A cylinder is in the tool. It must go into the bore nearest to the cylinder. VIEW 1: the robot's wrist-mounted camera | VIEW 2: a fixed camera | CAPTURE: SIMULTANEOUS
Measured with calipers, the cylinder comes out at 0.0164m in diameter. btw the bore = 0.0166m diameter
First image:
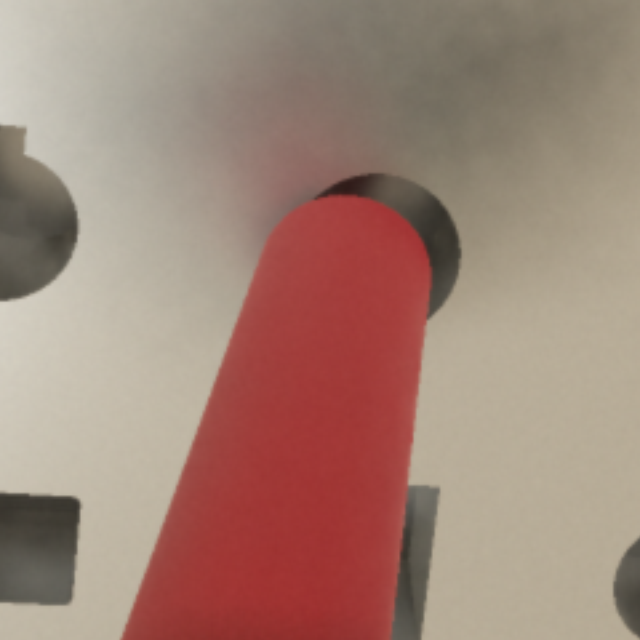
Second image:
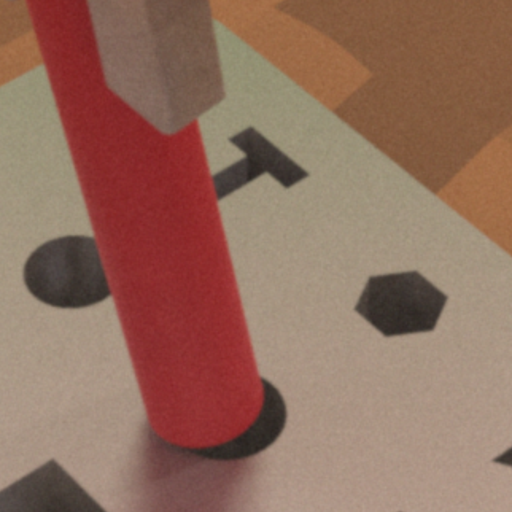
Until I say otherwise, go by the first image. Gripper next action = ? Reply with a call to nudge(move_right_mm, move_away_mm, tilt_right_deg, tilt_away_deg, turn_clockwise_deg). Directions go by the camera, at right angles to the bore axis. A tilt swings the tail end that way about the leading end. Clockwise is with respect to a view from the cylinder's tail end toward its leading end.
nudge(3.0, -1.1, 7, -5, 0)
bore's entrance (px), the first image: x=375, y=257
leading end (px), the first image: x=345, y=275
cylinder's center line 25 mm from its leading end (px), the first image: x=315, y=400
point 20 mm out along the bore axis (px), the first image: x=383, y=328
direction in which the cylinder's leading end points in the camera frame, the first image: [-0.02, -0.28, 0.96]
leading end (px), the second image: x=204, y=401
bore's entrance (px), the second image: x=226, y=413
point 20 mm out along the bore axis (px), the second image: x=223, y=315
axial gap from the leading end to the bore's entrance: 0.14 cm
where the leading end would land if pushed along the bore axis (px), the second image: x=204, y=408
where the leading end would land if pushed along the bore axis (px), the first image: x=344, y=271
